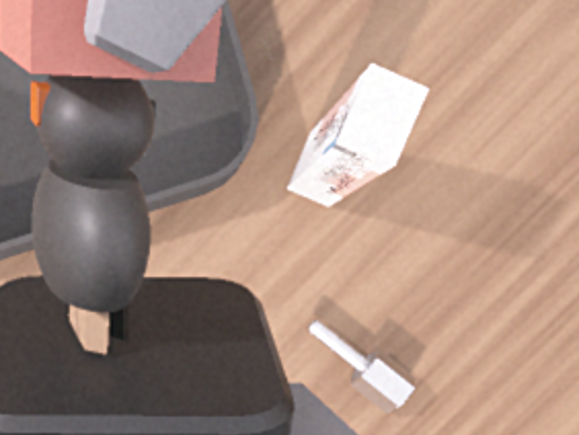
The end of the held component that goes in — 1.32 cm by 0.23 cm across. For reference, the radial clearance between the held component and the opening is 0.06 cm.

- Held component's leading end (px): (85, 334)
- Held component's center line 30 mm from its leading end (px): (95, 74)
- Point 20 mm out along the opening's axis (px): (110, 159)
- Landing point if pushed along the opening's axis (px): (85, 338)

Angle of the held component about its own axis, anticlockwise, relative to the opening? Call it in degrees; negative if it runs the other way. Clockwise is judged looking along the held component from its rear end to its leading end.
+14

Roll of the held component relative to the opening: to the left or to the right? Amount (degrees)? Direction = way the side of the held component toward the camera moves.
Right, 14°

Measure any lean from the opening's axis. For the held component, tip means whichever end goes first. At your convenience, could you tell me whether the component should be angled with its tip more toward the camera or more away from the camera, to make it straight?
Away

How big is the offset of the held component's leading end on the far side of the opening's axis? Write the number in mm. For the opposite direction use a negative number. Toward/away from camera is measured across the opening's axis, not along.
-7.8

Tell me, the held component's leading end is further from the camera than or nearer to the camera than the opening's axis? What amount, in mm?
Nearer, 7.8 mm

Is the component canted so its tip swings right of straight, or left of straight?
Left

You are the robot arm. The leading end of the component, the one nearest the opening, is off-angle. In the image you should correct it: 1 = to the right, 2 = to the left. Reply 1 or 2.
1
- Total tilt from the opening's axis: 5°
